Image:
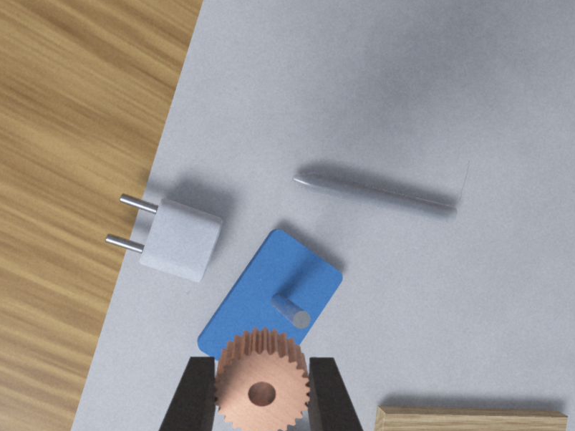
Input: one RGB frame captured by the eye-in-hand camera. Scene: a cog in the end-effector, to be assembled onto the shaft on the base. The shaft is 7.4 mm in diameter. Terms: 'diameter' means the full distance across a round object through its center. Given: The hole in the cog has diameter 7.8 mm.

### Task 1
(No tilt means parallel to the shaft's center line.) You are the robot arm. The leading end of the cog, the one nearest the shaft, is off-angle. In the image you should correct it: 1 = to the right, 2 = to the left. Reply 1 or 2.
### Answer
2
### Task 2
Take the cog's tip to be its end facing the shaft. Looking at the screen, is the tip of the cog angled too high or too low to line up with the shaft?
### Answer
Too high
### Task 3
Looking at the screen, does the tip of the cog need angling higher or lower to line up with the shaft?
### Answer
Lower
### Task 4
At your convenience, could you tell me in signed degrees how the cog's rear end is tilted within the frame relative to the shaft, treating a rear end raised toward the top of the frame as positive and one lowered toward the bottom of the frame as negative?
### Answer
-11°
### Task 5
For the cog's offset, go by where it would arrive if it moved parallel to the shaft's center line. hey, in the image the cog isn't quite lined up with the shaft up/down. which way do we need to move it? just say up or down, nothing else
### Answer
up
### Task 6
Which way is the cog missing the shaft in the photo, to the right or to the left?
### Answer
It's missing it to the left.
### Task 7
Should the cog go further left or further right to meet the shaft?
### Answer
right
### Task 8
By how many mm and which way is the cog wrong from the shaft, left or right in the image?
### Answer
26 mm left
